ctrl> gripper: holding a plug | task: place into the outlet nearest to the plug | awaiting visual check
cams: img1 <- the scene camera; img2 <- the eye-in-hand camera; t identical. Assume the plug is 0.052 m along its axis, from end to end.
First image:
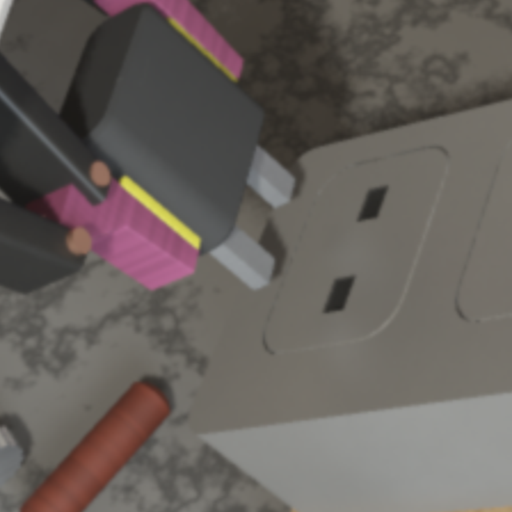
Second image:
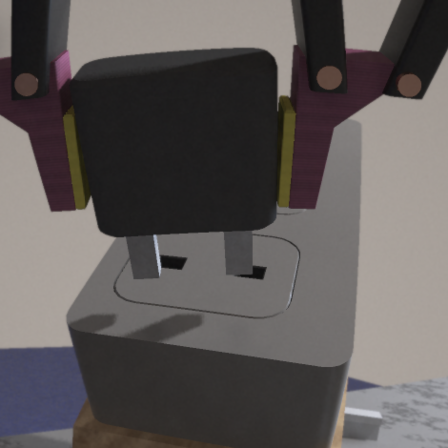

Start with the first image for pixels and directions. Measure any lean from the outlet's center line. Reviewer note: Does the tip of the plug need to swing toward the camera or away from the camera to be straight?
The tip needs to swing 3° away from the camera.
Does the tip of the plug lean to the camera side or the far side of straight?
It leans to the camera side, by 3°.
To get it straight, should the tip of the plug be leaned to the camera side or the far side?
Lean it 3° to the far side.
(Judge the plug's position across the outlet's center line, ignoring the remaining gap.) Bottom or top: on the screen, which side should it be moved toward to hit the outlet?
top
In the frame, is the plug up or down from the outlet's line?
It's down from the line in the frame.
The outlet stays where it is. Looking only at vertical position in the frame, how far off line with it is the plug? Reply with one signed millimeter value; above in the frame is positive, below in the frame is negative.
-8 mm
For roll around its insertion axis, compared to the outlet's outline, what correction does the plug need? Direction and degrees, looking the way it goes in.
Clockwise 13°
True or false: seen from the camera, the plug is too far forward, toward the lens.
False
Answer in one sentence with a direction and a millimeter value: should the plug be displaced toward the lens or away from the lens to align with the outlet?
It should be displaced 12 mm toward the lens.
